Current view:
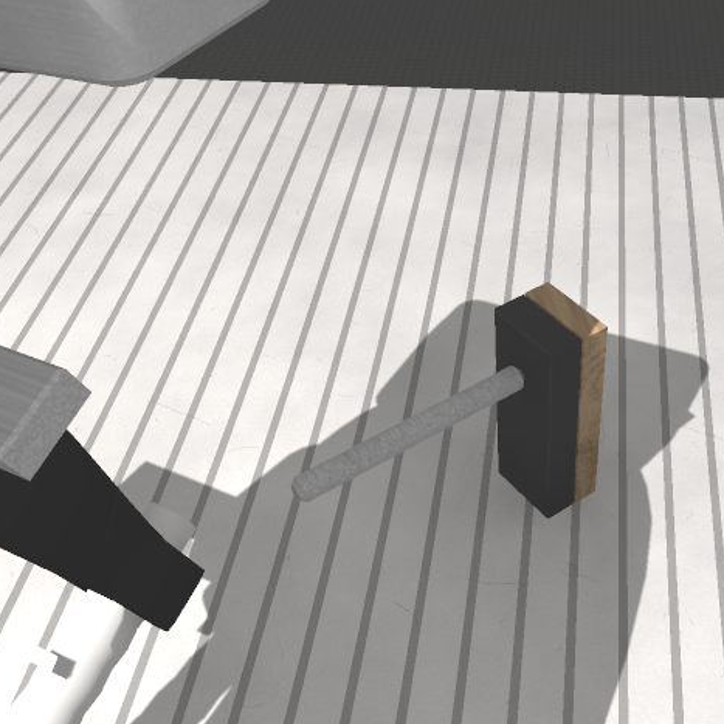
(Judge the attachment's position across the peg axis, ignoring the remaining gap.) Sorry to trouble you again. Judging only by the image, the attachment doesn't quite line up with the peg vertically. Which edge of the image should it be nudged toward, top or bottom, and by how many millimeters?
Bottom, 8 mm

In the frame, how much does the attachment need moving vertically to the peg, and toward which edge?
8 mm, toward the bottom edge

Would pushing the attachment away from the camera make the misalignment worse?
Yes

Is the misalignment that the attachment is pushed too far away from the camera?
Yes

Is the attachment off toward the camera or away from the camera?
away from the camera

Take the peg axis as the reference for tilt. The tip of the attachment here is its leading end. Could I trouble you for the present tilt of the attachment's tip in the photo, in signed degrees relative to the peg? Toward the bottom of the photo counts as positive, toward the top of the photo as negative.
-31°
